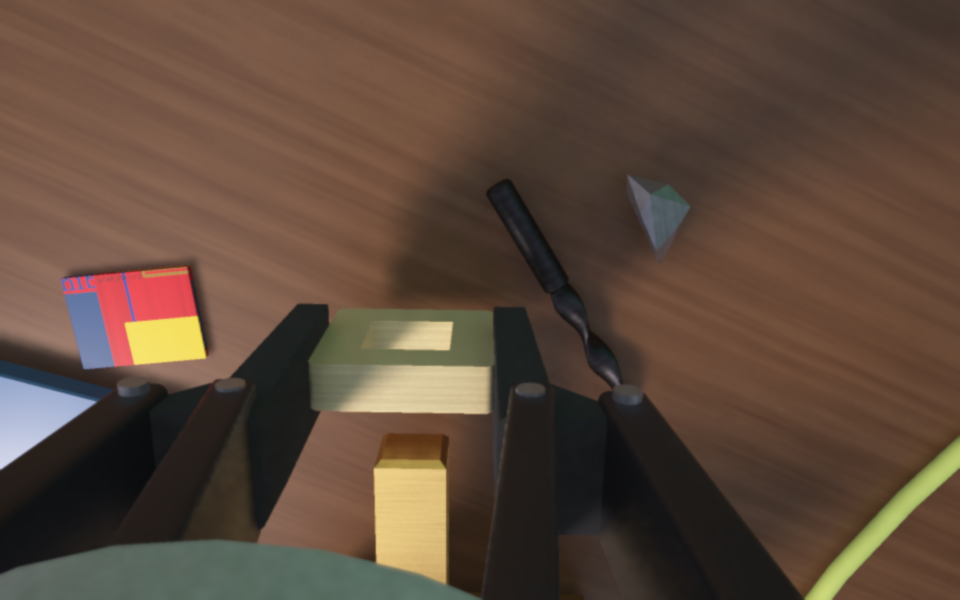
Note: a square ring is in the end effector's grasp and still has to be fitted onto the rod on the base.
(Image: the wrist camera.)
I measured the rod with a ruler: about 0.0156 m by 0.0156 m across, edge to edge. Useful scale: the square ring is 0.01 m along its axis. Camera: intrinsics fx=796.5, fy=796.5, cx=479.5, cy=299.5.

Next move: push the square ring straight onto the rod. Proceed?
Yes. It's lined up and straight, so push it straight on.
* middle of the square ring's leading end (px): (409, 377)
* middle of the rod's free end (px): (413, 446)
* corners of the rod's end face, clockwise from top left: (388, 433), (442, 434), (439, 460), (381, 459)
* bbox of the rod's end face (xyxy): [381, 433, 442, 460]
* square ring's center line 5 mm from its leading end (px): (409, 356)
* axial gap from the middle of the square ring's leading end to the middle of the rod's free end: 17 mm
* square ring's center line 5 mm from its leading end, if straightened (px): (409, 356)
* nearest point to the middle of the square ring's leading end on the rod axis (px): (412, 377)
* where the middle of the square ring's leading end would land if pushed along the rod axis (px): (410, 446)
